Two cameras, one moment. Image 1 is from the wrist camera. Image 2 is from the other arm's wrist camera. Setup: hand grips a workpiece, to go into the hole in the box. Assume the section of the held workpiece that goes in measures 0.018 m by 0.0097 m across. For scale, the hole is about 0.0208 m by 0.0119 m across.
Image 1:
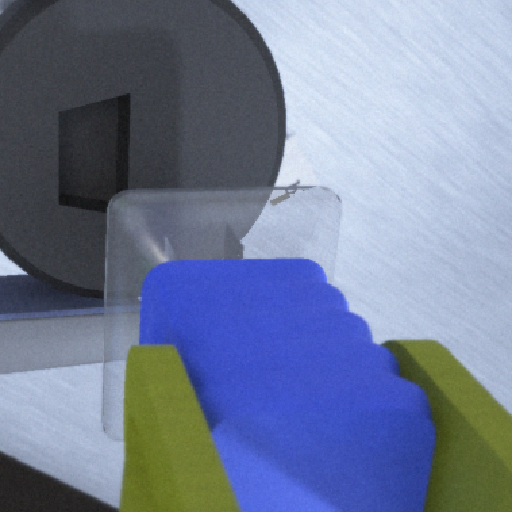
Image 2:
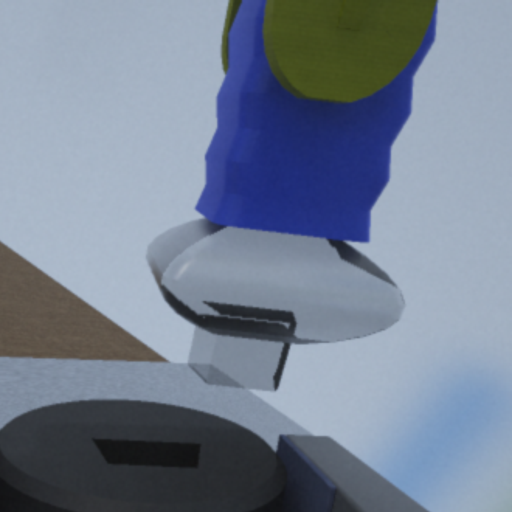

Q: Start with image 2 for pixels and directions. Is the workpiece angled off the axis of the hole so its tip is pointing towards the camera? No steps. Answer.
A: no
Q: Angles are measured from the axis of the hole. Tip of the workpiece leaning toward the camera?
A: No
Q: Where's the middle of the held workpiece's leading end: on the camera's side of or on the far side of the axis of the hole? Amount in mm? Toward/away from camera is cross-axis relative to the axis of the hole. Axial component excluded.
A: 17.9 mm to the far side
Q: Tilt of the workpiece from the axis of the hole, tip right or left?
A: left
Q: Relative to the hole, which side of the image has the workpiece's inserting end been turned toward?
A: Left
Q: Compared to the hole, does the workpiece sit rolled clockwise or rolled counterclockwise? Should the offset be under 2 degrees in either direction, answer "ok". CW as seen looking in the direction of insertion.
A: ok
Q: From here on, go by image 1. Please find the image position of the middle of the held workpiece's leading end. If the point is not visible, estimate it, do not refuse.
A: [191, 271]
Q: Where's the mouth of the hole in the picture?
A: [93, 157]
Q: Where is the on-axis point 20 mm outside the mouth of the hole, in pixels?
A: [118, 183]
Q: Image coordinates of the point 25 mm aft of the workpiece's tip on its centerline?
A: [223, 334]
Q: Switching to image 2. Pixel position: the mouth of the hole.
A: [149, 453]
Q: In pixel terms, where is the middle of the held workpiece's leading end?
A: [235, 379]
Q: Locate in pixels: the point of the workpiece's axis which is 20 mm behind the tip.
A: [262, 275]
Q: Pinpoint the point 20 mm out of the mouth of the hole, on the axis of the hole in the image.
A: [160, 343]
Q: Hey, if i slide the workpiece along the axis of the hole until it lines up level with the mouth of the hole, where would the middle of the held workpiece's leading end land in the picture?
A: [228, 429]
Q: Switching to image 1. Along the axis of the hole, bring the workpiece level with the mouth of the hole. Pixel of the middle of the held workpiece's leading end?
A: [175, 254]
